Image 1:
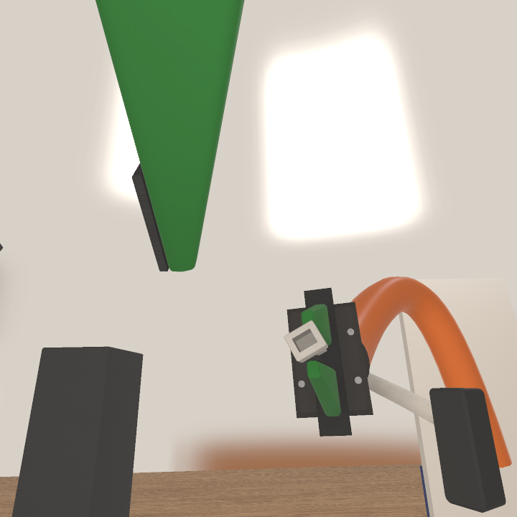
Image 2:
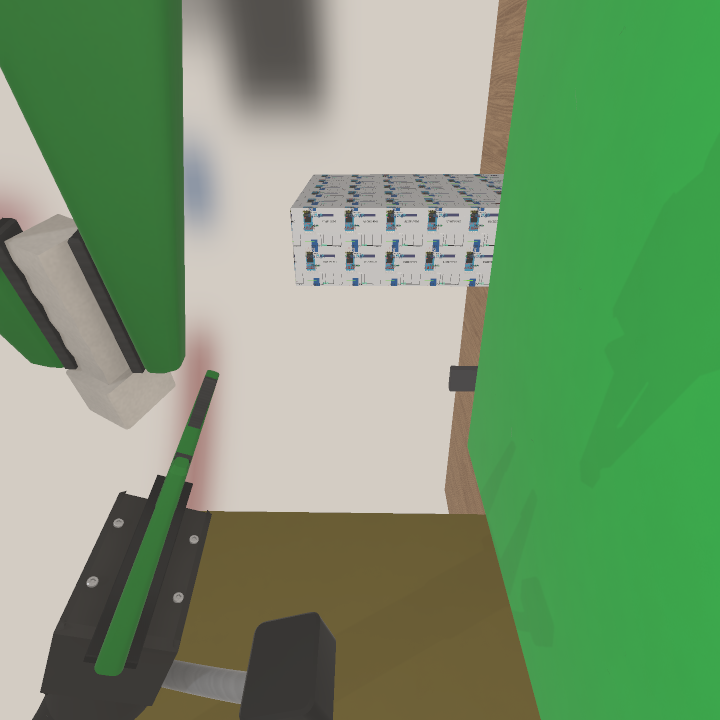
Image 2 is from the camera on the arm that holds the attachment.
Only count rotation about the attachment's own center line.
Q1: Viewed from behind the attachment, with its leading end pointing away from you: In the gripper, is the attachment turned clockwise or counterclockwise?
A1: clockwise
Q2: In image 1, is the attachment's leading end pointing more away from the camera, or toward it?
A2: toward
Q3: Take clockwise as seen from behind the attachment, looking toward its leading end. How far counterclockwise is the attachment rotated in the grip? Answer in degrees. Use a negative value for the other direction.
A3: -25
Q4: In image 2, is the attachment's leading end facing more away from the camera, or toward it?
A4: away
